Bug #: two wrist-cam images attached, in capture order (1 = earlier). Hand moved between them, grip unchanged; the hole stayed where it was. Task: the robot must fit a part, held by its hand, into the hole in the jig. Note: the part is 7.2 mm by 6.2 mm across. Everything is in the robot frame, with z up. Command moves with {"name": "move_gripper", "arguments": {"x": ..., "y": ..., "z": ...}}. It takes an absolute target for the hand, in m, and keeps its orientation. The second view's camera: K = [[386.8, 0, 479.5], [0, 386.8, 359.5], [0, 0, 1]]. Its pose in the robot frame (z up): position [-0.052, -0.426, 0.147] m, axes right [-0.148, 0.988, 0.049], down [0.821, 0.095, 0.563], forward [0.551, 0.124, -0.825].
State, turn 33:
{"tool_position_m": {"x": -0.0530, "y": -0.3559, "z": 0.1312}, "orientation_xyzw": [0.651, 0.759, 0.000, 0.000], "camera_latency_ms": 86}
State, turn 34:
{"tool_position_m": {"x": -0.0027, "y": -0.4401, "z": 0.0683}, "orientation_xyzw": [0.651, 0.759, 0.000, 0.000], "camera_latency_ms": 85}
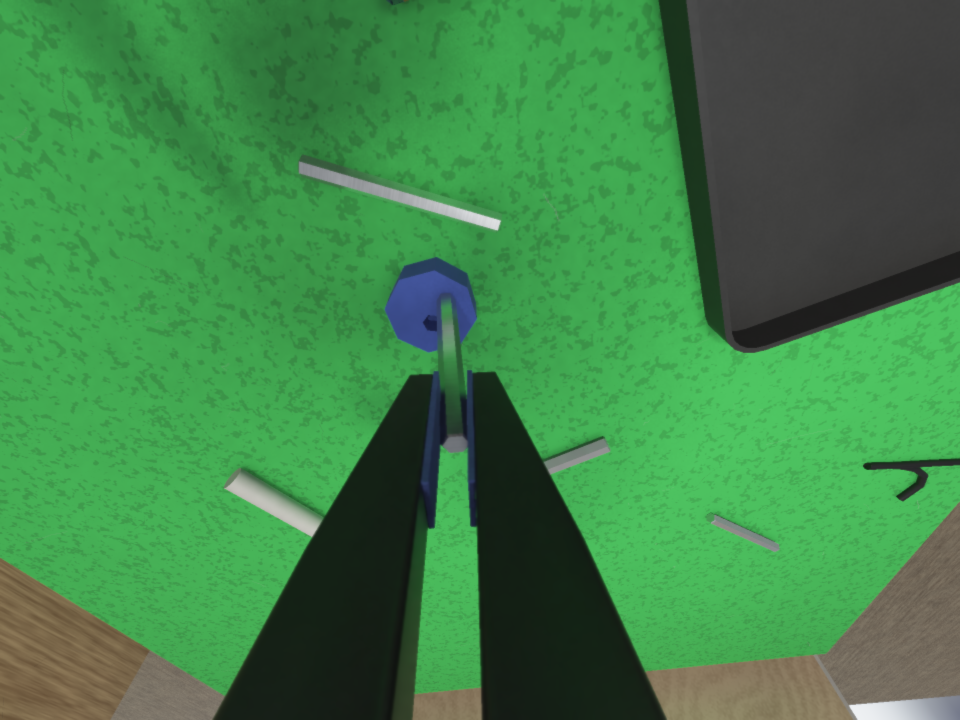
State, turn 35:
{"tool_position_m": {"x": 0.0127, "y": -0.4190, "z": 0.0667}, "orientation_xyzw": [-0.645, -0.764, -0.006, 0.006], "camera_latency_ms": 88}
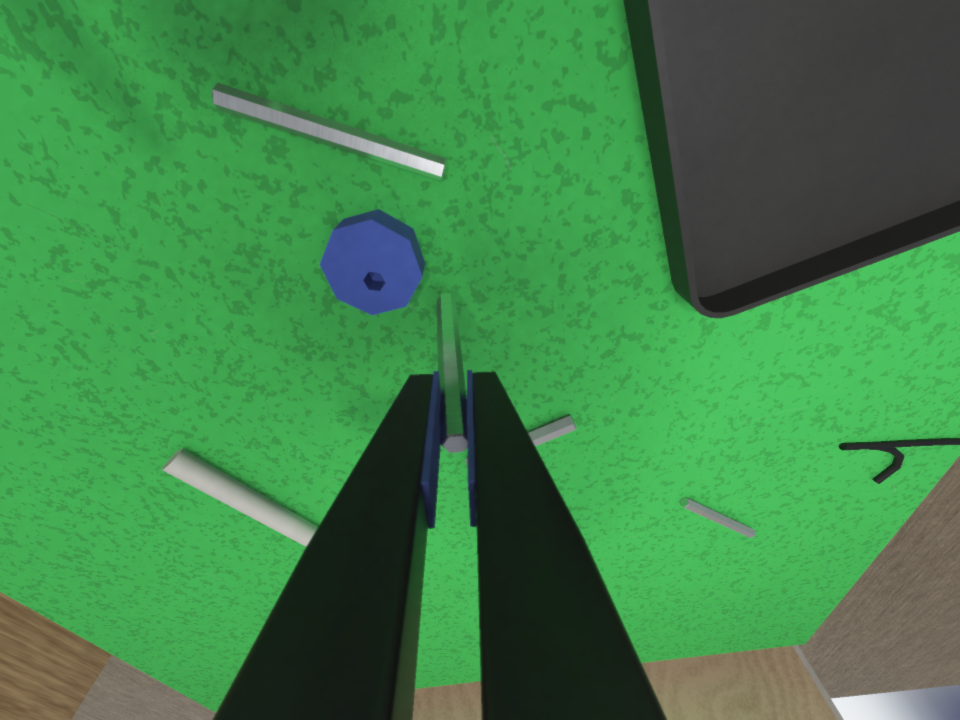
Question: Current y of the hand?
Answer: -0.4190 m
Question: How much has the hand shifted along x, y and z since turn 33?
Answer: {"x": 0.0657, "y": -0.0631, "z": -0.0645}
